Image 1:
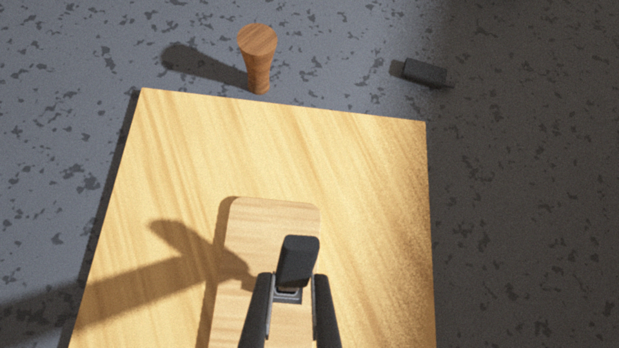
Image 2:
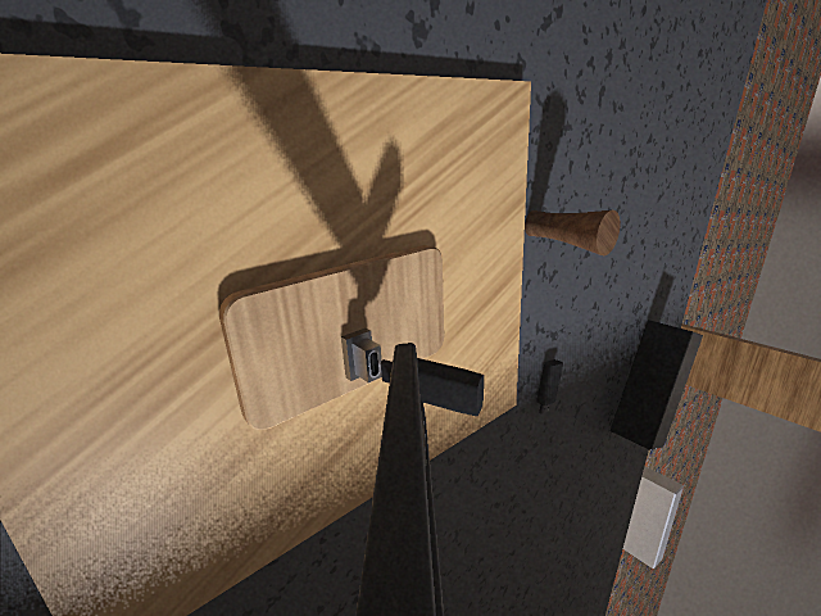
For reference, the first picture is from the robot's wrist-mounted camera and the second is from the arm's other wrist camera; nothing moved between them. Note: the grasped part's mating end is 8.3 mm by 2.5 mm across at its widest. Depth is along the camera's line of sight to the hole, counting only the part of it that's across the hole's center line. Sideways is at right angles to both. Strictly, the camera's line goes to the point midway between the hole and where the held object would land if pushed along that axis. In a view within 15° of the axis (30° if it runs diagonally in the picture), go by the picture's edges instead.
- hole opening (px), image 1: x=286, y=290
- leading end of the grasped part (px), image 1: x=288, y=288
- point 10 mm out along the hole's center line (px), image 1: x=287, y=288
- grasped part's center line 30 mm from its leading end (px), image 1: x=300, y=247
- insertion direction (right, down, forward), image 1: [-0.10, 0.35, 0.93]
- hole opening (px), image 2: x=374, y=364
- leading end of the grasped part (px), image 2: x=382, y=370
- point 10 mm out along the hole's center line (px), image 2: x=392, y=375
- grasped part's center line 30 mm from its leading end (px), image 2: x=471, y=393
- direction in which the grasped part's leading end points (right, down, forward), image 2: [-0.90, -0.17, 0.40]
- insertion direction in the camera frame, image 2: [-0.63, -0.25, 0.73]
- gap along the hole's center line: 4 mm
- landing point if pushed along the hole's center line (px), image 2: x=375, y=366
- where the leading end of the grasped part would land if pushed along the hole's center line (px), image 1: x=288, y=289

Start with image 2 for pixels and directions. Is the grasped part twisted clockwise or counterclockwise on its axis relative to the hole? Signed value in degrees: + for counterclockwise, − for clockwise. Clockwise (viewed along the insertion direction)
4

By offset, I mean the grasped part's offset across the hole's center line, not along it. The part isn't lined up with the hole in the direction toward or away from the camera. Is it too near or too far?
Too far

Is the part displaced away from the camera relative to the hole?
Yes

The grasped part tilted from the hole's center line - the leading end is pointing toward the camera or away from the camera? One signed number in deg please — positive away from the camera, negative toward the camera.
-20

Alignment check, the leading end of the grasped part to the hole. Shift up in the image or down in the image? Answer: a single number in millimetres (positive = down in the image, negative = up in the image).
0

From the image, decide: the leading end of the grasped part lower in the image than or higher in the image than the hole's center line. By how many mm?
0 mm
